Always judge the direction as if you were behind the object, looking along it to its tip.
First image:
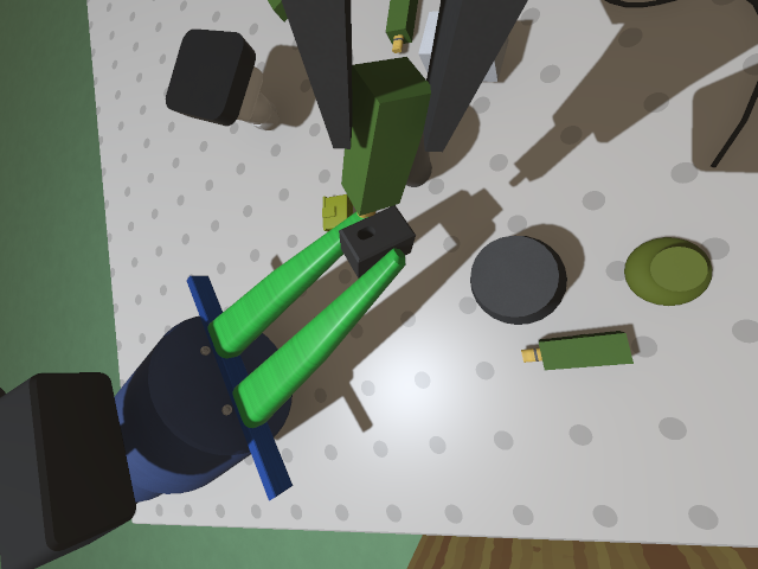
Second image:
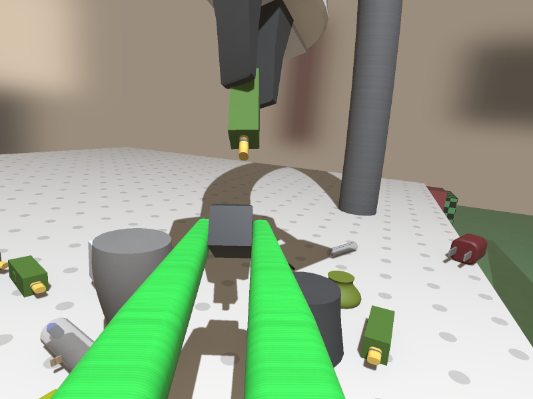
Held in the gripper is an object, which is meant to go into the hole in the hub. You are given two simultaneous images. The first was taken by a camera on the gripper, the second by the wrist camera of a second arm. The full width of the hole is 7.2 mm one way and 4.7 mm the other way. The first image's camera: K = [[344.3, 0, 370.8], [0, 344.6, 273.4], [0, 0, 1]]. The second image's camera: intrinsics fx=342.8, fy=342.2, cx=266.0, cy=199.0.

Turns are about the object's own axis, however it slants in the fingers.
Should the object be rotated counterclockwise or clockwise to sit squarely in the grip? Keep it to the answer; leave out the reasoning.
Clockwise
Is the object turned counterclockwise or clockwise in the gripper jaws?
Counterclockwise
